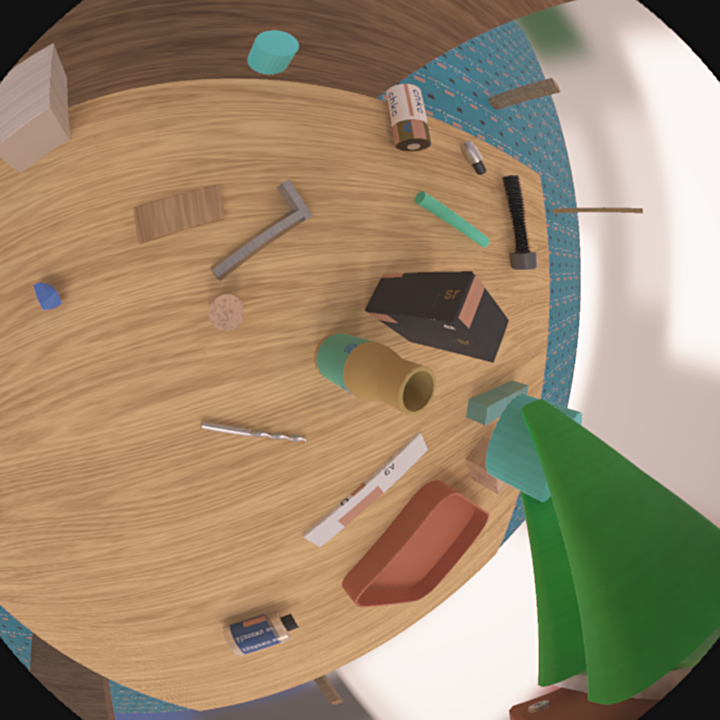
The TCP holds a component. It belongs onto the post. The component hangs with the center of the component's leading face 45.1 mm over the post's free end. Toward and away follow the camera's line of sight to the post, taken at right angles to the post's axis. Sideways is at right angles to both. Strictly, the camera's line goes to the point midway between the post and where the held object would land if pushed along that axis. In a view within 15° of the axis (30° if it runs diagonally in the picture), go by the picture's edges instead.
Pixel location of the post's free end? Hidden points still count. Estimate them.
[418, 391]
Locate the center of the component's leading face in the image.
[510, 435]
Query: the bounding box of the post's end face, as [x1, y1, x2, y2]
[399, 367, 436, 415]
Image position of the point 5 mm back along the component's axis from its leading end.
[523, 441]
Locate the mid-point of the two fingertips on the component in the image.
[528, 443]
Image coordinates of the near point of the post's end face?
[402, 384]
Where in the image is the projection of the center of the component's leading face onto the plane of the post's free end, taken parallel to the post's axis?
[414, 394]
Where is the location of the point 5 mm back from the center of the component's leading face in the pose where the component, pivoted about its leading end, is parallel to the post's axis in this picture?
[523, 441]
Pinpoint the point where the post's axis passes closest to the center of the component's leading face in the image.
[514, 431]
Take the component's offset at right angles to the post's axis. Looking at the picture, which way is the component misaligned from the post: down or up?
Down
